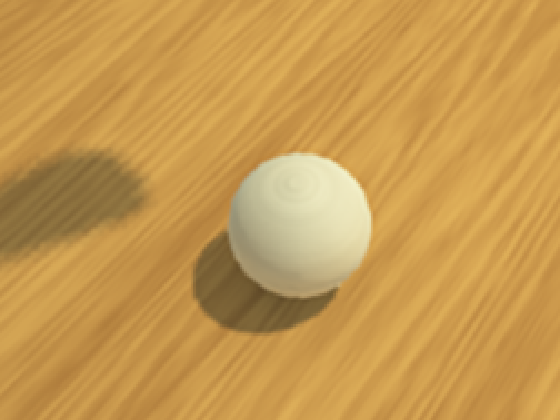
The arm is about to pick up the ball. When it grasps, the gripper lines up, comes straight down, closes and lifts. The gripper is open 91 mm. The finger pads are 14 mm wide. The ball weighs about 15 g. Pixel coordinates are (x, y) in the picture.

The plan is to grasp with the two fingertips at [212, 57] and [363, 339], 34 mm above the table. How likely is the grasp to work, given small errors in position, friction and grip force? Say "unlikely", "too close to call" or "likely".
unlikely
